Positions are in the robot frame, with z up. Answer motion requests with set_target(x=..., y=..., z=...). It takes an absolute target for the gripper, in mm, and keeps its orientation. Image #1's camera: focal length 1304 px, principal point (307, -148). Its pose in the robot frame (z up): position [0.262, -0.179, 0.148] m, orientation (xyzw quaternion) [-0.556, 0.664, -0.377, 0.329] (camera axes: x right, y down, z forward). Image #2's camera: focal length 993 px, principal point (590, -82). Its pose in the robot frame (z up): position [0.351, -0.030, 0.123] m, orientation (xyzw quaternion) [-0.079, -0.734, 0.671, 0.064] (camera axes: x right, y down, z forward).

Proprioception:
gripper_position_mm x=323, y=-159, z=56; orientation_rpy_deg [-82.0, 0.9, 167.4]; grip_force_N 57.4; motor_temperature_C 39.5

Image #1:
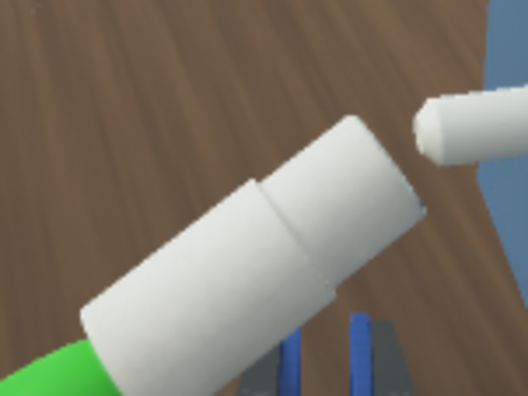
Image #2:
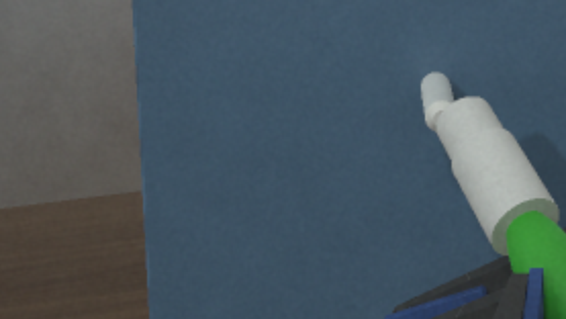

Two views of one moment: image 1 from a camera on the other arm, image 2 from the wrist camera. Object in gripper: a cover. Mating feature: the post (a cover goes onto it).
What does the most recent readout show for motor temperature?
39.5 C
